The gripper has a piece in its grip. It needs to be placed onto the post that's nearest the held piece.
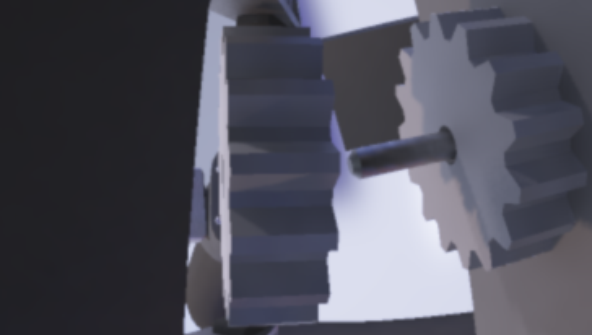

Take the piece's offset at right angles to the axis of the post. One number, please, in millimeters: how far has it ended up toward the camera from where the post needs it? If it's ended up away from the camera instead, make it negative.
+4.7 mm
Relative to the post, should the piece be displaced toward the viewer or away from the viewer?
Away from the viewer
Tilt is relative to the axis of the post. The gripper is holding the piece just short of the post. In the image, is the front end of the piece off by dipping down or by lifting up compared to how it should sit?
down
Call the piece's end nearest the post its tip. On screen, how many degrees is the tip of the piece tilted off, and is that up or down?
11°, down
